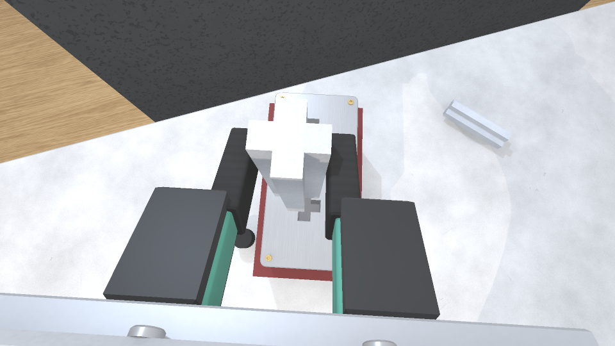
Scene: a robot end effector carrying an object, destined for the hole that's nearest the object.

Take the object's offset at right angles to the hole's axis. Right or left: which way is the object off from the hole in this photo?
It's off to the left.

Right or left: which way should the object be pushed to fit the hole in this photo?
It should be pushed to the right.

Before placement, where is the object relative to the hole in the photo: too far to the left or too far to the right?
It's too far to the left.
